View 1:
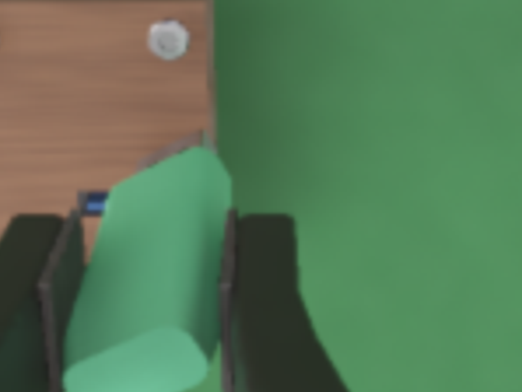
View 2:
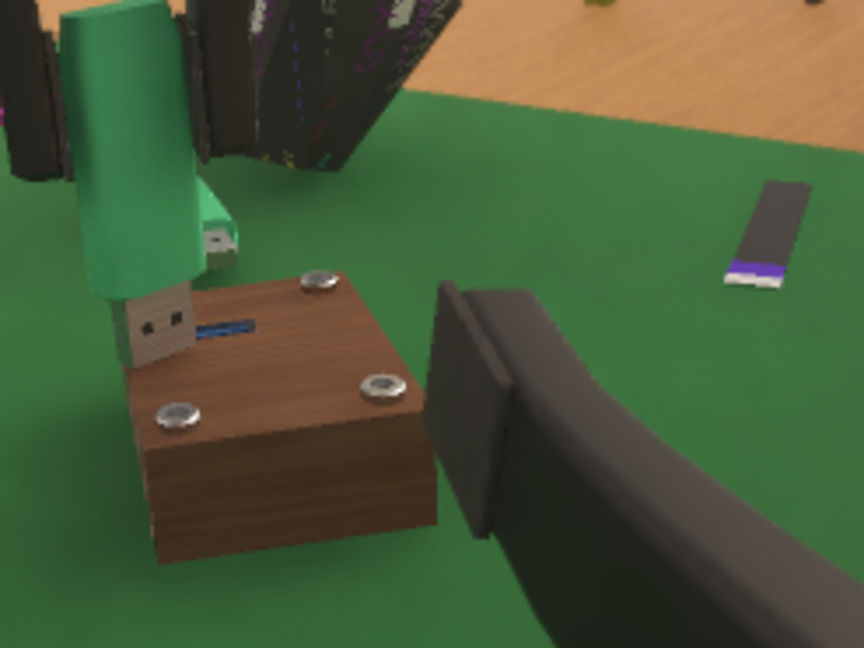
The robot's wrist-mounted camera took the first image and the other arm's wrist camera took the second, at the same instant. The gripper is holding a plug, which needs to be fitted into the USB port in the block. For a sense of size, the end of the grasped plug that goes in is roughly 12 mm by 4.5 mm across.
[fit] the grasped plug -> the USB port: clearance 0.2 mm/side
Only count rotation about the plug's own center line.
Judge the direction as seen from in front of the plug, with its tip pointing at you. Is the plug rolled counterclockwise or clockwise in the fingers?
clockwise
